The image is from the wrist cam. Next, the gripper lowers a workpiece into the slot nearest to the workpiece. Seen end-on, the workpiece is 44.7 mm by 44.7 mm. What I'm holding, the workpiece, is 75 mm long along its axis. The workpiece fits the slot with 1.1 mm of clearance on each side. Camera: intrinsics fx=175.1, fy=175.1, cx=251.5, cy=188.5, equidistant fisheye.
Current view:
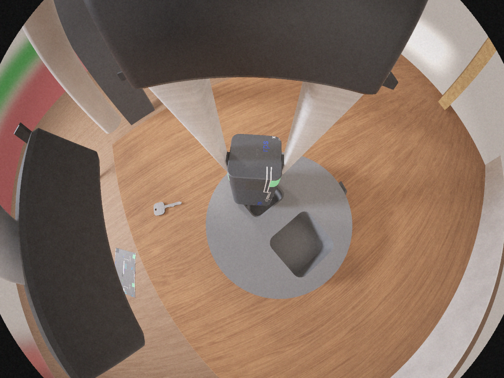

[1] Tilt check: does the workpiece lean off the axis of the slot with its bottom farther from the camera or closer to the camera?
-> Closer

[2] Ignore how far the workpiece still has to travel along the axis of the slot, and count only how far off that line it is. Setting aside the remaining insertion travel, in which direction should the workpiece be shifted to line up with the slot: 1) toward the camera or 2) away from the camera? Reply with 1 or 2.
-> 1

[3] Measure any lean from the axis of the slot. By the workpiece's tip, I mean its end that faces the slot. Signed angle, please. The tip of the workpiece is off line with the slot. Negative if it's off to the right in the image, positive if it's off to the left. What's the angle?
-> 1.7°

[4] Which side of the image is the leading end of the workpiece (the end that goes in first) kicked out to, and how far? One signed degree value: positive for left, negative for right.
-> 1.7°

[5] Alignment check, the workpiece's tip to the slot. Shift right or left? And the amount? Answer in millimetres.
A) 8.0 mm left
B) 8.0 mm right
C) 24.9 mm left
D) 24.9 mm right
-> B

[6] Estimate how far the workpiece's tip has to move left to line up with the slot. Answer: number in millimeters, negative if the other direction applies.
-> -8.0

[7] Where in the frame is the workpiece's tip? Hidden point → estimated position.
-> [253, 187]

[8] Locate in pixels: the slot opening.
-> [259, 192]

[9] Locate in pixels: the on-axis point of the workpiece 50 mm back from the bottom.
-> [254, 168]

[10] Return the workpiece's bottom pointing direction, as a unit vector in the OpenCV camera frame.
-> [-0.02, 0.37, 0.93]

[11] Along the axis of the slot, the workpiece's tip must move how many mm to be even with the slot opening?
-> Hard to tell from this far: roughly 0 to 15 mm. A closer look would help.

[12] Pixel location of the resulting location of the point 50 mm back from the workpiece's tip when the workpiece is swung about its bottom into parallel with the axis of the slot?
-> [253, 171]
